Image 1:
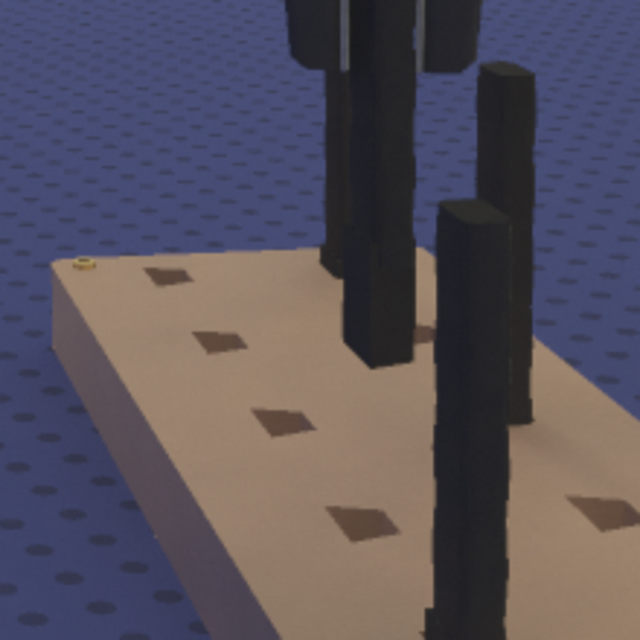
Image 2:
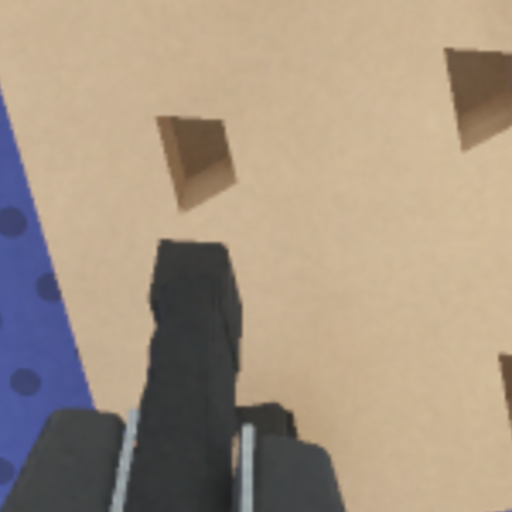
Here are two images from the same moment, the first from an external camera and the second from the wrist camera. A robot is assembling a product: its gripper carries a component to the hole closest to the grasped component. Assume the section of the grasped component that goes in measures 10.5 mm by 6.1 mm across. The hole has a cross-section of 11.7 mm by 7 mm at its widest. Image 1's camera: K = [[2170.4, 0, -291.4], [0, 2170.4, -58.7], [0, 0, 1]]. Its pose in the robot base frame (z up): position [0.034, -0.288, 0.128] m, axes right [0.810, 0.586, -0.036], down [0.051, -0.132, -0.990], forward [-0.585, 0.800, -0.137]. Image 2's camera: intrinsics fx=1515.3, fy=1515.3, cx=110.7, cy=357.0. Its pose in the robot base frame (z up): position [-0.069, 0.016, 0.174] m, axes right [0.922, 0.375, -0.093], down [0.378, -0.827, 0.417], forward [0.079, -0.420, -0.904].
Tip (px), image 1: (380, 355)
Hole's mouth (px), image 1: (364, 522)
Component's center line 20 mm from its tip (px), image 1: (381, 195)
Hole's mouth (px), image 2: (199, 158)
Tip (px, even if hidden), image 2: (203, 280)
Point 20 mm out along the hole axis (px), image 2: (190, 220)
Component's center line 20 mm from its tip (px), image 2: (194, 368)
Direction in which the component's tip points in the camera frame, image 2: [0.09, -0.42, 0.90]
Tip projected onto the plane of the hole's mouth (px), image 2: (211, 200)
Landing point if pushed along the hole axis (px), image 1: (379, 538)
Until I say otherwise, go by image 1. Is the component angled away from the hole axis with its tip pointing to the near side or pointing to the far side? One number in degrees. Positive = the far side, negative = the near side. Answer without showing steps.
0
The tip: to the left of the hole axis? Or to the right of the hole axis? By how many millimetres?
1.8 mm right
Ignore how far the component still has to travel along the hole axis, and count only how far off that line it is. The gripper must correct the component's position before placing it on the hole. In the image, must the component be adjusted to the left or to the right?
To the left
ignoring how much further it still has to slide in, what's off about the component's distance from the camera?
it's too close
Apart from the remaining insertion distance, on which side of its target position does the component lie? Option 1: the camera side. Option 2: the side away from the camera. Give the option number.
1
